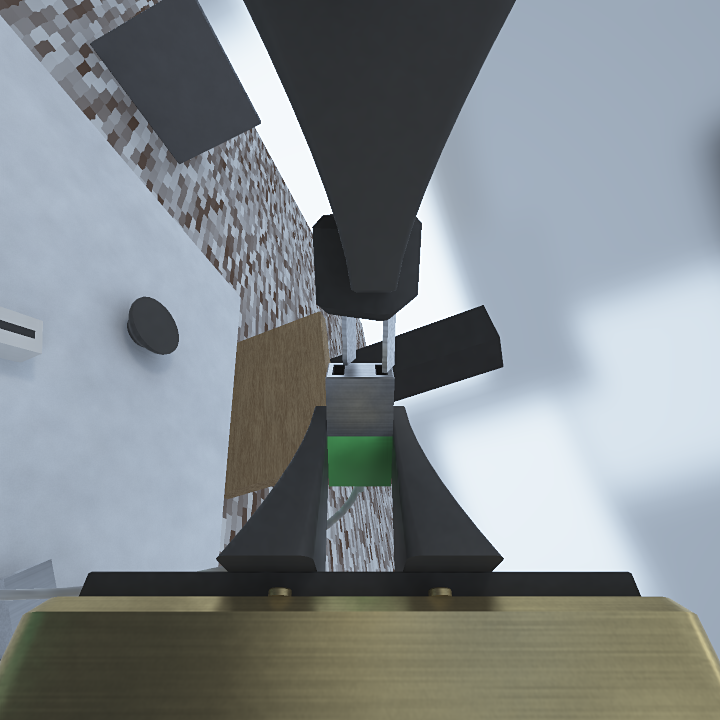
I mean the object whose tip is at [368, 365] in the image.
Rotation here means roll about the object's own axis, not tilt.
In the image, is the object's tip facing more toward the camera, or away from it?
away

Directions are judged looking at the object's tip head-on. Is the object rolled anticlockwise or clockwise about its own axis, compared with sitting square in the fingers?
anticlockwise
